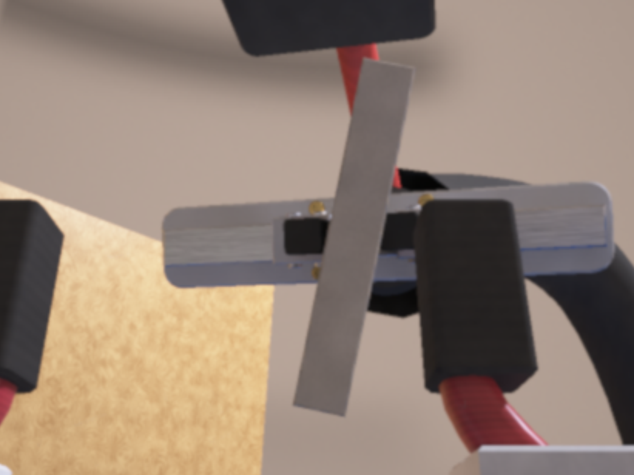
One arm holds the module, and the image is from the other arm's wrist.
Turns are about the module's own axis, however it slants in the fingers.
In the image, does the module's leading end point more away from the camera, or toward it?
Toward
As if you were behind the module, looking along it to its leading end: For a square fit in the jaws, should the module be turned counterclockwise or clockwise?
Clockwise
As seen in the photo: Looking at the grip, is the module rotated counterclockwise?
No
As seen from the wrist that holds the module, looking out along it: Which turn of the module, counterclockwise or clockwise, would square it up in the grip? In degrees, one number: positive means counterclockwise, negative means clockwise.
-14
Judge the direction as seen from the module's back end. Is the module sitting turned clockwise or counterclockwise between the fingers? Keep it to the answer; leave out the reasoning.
Counterclockwise
